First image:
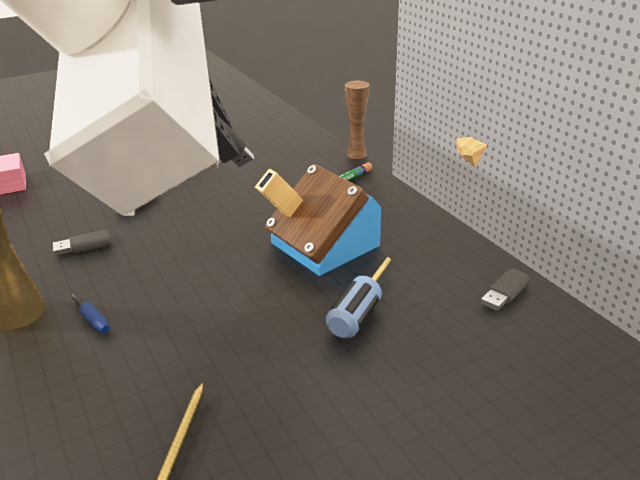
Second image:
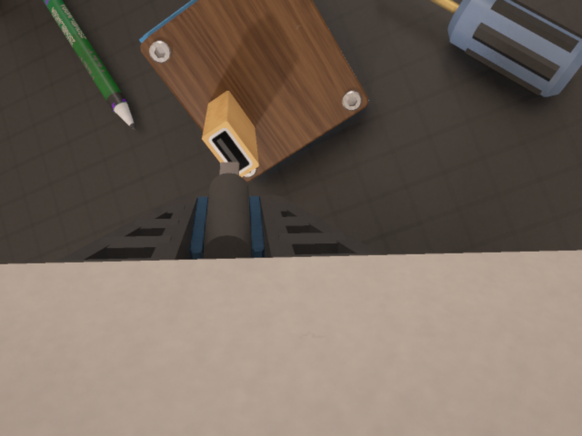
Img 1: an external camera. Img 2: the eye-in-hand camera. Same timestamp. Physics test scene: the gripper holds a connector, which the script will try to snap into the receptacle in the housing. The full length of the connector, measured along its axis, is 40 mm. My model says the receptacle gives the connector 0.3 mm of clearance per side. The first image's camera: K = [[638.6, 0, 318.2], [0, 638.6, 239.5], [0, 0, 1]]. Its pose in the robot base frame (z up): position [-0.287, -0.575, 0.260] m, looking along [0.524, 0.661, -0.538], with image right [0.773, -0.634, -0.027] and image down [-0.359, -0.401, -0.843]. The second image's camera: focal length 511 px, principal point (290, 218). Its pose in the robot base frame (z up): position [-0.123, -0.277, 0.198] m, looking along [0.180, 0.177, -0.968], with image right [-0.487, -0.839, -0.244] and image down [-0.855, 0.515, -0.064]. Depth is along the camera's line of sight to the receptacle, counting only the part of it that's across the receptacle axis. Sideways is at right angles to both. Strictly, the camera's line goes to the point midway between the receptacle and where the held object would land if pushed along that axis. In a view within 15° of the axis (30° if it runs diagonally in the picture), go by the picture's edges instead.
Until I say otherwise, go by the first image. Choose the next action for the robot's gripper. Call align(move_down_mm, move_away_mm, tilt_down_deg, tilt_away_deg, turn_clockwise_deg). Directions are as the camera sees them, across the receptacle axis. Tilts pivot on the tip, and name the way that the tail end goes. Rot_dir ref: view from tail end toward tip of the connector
align(0.0, 0.0, 0, 0, -34)
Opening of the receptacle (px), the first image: (265, 180)
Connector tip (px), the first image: (246, 161)
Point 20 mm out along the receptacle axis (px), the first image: (249, 164)
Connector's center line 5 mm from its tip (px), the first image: (241, 156)
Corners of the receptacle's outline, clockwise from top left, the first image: (269, 171), (273, 174), (262, 188), (258, 186)
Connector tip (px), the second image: (230, 184)
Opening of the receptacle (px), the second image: (231, 151)
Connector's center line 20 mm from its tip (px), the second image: (229, 222)
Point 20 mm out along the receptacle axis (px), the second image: (230, 179)
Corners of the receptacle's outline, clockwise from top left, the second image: (210, 139), (225, 129), (250, 164), (236, 173)
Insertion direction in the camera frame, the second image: [-0.10, -0.46, 0.88]
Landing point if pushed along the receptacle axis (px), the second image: (230, 151)
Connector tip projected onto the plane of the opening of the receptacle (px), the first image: (265, 180)
